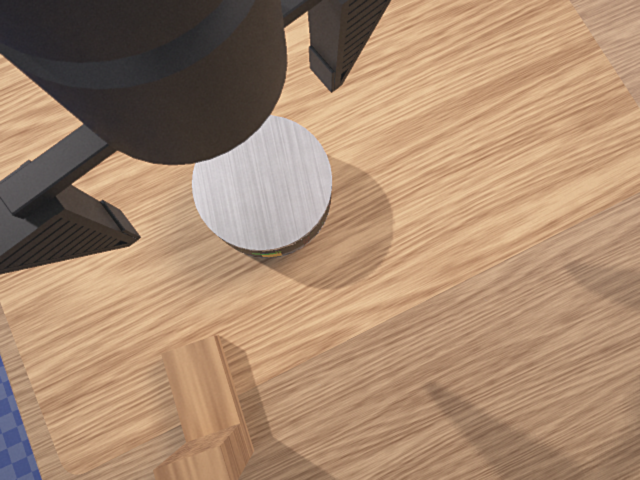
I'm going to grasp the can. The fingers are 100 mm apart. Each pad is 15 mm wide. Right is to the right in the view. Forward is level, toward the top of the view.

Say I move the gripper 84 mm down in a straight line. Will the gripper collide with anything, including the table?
No.
